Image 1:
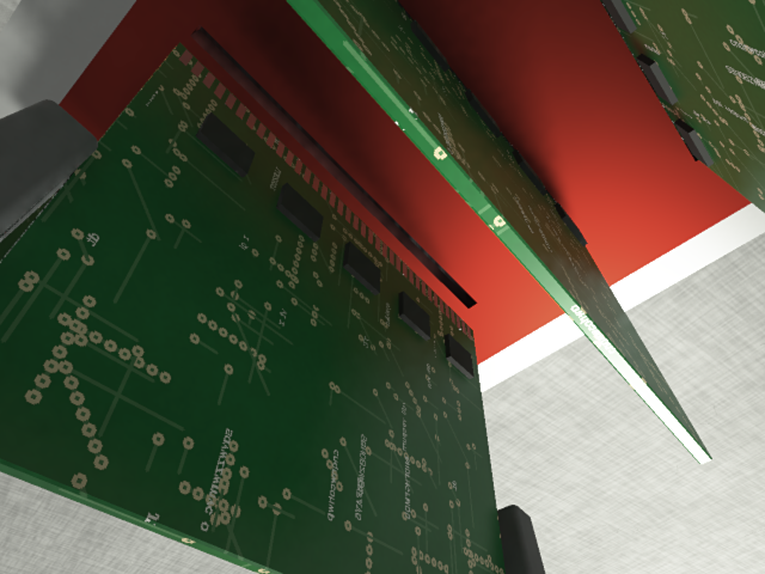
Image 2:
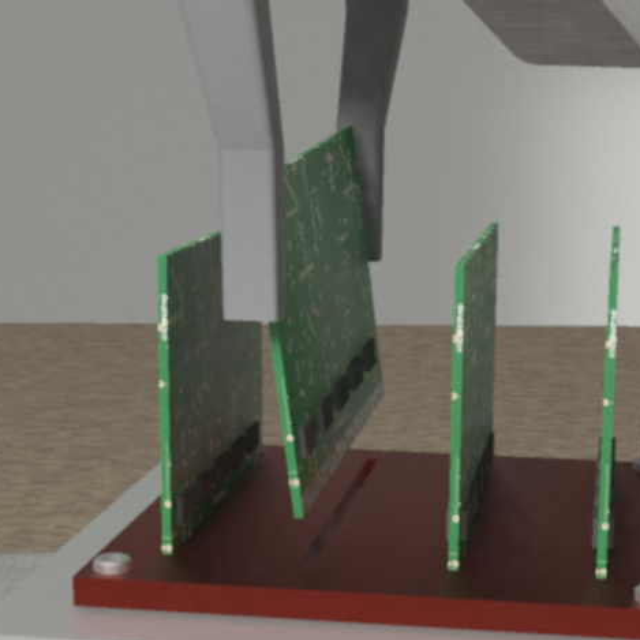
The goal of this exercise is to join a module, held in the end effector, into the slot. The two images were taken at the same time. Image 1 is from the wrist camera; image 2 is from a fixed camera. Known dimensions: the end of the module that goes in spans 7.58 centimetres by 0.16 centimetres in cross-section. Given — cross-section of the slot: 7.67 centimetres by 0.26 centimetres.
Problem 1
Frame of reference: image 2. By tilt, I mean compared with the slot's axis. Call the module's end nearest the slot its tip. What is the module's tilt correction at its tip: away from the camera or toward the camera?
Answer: The tip needs 3.9° toward the camera.
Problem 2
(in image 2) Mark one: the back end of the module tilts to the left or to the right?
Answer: left
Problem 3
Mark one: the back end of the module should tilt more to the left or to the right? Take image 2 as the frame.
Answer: right
